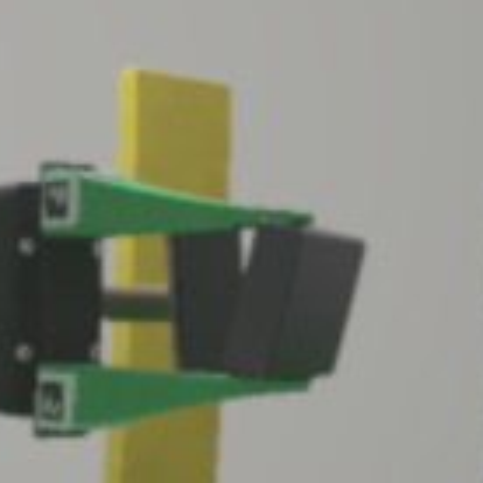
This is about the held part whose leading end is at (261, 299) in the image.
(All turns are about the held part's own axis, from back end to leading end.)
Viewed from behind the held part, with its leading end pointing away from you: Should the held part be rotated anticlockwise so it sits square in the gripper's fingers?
no

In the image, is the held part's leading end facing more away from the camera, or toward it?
toward
